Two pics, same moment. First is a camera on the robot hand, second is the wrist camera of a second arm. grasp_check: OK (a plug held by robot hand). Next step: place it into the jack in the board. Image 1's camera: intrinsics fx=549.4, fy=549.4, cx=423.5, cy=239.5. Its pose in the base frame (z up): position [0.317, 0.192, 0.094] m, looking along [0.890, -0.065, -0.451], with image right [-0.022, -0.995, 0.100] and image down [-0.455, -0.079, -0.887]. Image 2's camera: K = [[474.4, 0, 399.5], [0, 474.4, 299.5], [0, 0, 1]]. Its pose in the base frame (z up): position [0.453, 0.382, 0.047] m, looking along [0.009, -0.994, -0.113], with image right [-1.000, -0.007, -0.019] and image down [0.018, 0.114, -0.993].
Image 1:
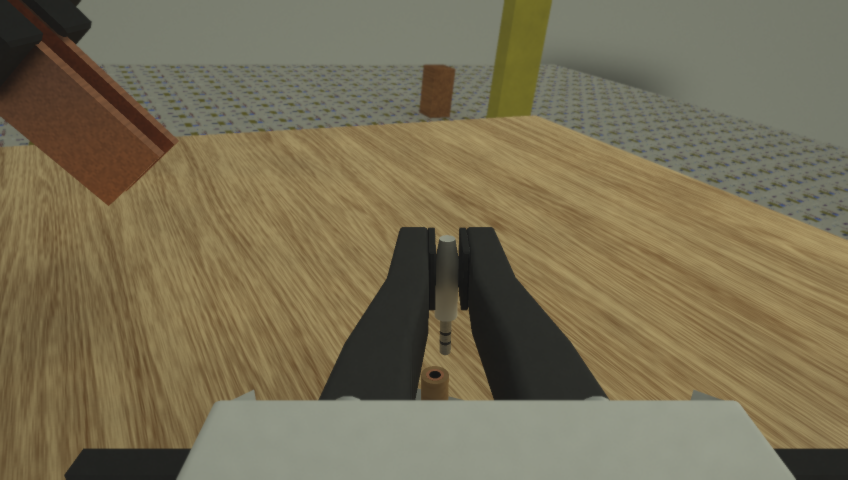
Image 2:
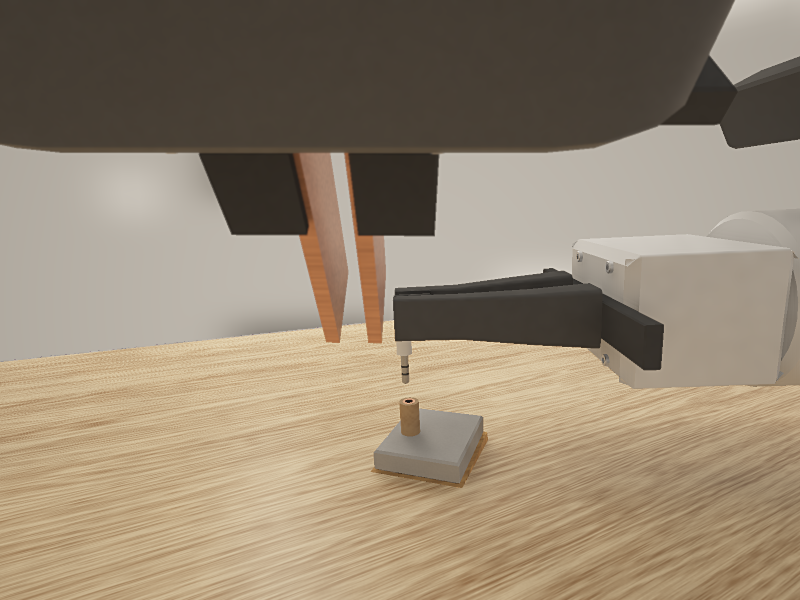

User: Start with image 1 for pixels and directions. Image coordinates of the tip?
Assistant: [445, 352]
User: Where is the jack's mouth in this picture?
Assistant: [435, 374]
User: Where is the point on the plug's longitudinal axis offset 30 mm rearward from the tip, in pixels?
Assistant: [446, 268]
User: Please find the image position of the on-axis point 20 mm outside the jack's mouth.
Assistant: [435, 321]
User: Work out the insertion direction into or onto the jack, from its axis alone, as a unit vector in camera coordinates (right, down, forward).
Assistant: [0.00, 0.91, 0.42]
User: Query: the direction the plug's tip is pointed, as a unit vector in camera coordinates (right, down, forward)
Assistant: [0.00, 0.90, 0.43]
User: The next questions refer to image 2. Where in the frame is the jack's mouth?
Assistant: [408, 401]
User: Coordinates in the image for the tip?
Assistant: [405, 382]
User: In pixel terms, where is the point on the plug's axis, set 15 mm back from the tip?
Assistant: [404, 351]
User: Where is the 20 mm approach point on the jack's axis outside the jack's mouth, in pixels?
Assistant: [406, 359]
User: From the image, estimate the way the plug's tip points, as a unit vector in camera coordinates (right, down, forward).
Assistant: [0.05, 0.98, 0.21]
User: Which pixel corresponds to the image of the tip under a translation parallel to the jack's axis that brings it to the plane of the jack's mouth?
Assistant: [406, 398]
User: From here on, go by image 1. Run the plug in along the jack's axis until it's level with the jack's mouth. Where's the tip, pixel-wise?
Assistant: [444, 372]
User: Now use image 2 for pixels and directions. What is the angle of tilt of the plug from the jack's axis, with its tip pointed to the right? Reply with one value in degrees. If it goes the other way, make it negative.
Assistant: 0
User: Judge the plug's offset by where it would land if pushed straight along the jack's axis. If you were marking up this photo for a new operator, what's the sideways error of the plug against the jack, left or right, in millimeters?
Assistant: Left, 0.9 mm
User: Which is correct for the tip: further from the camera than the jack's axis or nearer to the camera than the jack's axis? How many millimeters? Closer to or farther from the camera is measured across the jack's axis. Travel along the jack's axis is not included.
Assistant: further, 3.1 mm
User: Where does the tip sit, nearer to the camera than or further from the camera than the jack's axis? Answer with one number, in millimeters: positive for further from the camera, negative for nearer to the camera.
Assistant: +3.1
